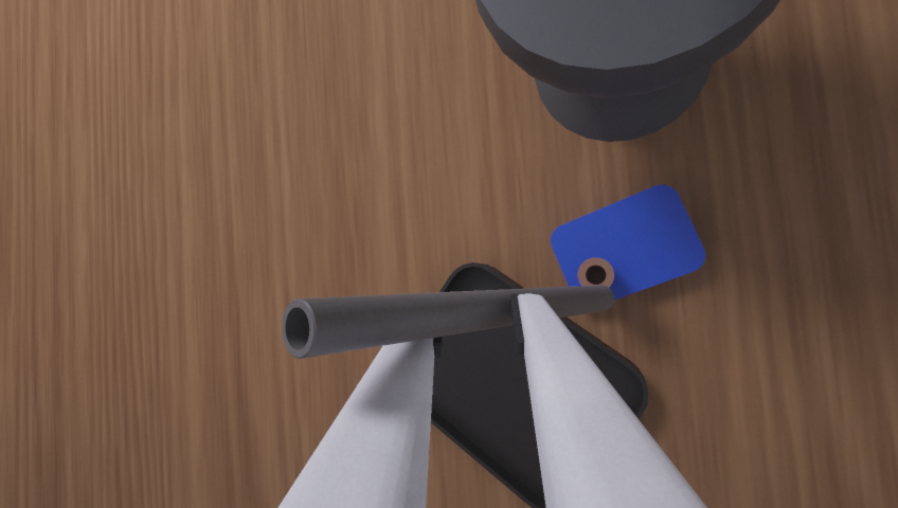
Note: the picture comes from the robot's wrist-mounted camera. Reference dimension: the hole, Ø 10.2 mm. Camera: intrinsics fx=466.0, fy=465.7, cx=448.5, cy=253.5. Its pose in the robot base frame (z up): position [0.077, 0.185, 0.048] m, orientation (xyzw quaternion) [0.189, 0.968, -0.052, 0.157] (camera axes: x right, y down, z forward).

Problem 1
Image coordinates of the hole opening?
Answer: (595, 274)
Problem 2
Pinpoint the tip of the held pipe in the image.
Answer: (601, 298)
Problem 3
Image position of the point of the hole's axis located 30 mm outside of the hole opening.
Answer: (594, 274)
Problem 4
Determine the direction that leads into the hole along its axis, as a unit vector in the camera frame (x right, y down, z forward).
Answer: [0.32, 0.04, 0.95]
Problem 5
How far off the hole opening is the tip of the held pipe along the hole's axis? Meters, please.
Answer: Hard to tell from nearly end-on: probably 0.0650 to 0.0910 m. A side view would help.
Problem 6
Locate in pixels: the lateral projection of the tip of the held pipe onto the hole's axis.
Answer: (591, 275)
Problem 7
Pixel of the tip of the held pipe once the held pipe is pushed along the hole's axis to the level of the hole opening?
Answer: (603, 291)
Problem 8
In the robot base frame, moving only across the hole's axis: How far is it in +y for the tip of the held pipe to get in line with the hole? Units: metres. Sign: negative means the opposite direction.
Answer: -0.0094
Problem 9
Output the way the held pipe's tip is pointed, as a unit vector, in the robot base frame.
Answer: [-0.33, 0.13, -0.94]
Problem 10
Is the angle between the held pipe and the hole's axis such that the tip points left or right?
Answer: right
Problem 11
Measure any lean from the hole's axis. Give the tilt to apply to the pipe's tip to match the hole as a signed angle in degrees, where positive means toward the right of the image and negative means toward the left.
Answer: -21°
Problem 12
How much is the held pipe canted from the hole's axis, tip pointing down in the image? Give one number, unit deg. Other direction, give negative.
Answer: 0
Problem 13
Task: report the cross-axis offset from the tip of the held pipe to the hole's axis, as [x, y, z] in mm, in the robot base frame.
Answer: [0.2, -9.4, 0.0]
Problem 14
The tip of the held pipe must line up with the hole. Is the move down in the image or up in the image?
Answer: up
